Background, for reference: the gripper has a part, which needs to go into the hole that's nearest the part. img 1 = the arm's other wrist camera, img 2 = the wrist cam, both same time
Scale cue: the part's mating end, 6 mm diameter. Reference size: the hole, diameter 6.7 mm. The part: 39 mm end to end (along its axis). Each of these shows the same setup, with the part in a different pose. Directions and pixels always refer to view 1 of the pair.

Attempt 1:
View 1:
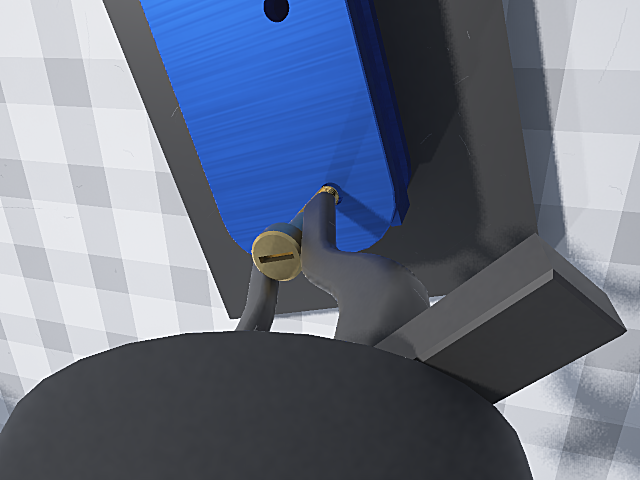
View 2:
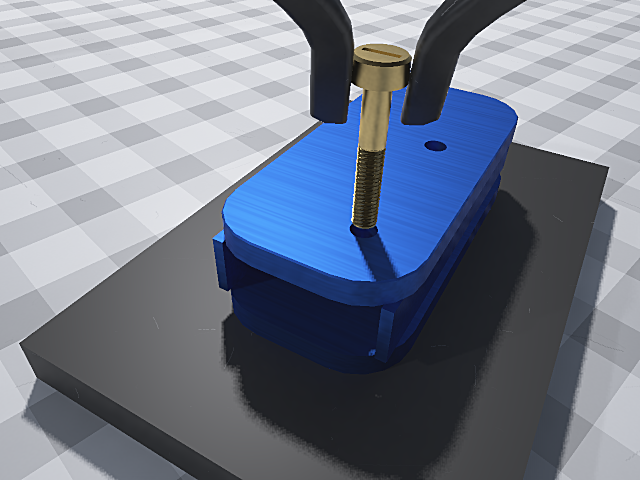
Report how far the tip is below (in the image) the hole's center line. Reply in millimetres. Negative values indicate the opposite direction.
0
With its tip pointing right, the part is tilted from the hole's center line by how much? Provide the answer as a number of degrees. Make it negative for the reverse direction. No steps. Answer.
0

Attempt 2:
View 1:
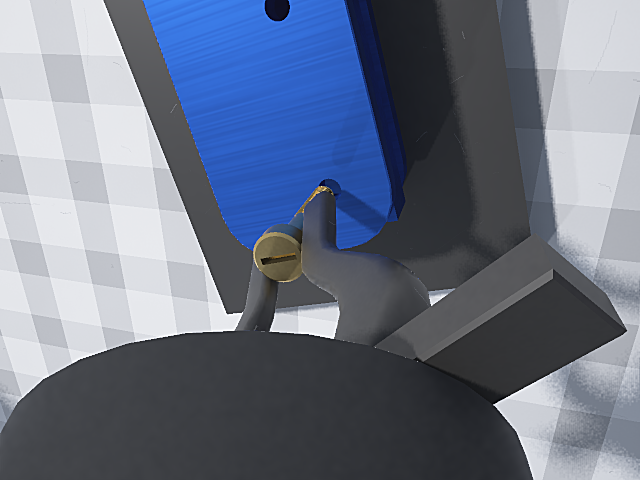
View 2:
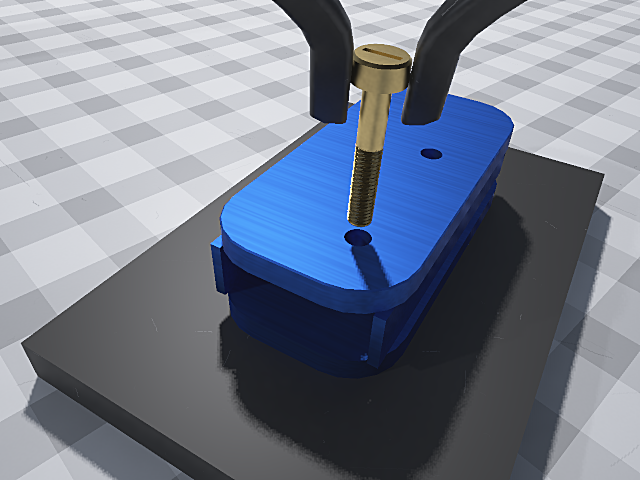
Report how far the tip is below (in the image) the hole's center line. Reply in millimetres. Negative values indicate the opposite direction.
0
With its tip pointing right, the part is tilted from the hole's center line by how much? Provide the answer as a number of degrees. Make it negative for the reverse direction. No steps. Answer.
-2
